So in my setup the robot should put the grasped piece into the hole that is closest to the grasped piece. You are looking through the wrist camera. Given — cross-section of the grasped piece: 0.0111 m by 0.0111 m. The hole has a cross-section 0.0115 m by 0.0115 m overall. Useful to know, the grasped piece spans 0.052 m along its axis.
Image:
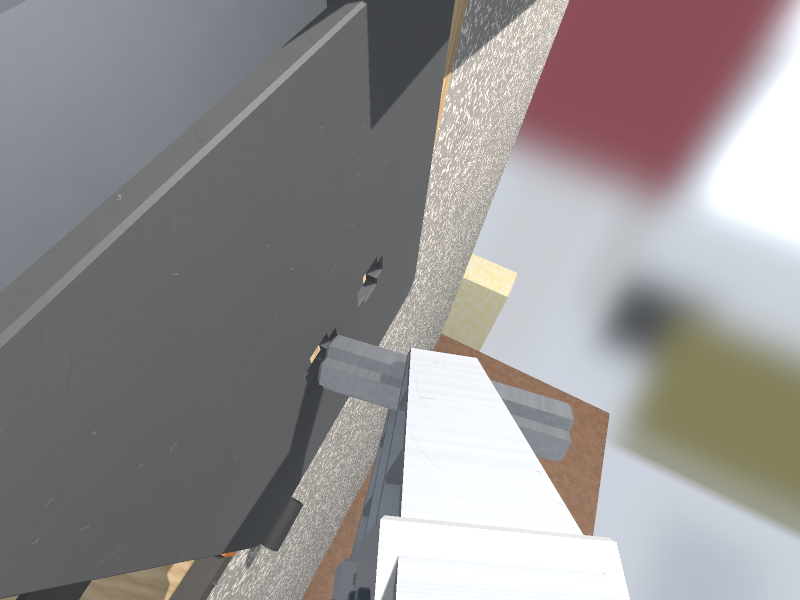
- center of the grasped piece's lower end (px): (328, 360)
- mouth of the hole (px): (321, 356)
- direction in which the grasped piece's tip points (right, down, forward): [-0.95, -0.27, 0.14]
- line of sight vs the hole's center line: 73.4°
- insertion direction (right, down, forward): [-0.89, -0.42, 0.18]
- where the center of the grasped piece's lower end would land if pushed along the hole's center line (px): (323, 358)
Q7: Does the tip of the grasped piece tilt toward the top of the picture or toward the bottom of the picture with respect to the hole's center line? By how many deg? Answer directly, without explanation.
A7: 9.6° down
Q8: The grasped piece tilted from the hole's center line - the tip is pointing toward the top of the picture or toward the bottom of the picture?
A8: down
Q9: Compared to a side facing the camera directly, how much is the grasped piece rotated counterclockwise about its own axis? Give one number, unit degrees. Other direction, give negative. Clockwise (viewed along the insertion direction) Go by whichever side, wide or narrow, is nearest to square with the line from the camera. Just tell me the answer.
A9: 35.7
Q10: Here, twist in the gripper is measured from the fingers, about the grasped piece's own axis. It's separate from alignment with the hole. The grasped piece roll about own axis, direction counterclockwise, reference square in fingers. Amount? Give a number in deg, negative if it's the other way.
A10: -25.8
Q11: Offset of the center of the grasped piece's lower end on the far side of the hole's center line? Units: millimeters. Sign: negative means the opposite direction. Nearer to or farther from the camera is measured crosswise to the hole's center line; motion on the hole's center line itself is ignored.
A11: 2
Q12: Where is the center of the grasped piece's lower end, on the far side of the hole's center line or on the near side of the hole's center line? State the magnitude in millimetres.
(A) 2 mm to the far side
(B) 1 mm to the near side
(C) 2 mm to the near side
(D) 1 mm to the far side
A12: A
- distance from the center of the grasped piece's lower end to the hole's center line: 2 mm
